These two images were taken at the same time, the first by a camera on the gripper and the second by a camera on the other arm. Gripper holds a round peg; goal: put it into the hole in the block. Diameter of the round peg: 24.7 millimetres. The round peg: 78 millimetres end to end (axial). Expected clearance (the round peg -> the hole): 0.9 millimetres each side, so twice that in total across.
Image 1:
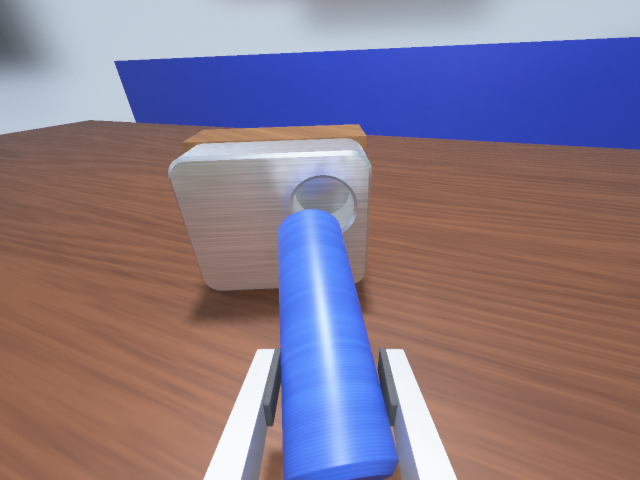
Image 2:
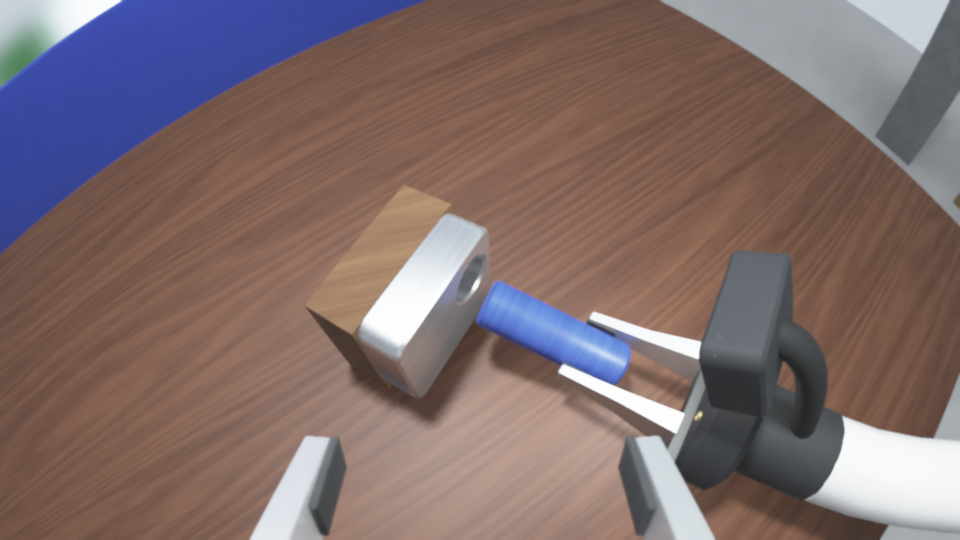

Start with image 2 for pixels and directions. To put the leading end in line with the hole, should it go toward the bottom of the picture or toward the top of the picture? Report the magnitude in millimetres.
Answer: 7.0 mm up
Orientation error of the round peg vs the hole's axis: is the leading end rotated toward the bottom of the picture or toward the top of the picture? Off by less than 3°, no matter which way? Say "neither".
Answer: neither
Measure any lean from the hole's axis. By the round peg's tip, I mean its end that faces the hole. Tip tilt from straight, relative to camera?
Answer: 15° toward the camera.
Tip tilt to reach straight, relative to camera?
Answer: 15° away from the camera.
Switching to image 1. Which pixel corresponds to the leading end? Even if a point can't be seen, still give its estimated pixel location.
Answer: (309, 230)
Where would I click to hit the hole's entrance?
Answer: (323, 208)
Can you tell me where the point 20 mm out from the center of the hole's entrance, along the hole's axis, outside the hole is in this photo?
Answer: (324, 232)
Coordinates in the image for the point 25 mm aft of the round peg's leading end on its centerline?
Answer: (316, 281)
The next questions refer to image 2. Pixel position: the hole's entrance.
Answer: (471, 279)
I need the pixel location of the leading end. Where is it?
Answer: (485, 301)
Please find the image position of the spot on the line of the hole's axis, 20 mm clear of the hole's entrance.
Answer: (506, 295)
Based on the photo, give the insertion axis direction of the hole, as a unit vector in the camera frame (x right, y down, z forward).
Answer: [-0.87, -0.41, 0.29]
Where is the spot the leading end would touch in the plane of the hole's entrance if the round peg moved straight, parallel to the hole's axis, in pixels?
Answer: (466, 291)
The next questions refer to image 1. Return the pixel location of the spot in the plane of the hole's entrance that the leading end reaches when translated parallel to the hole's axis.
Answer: (309, 217)
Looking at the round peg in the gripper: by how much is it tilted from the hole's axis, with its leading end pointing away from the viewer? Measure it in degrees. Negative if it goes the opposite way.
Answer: -14
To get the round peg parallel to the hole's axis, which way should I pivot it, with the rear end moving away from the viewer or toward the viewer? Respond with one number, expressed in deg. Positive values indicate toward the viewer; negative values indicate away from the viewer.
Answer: 14
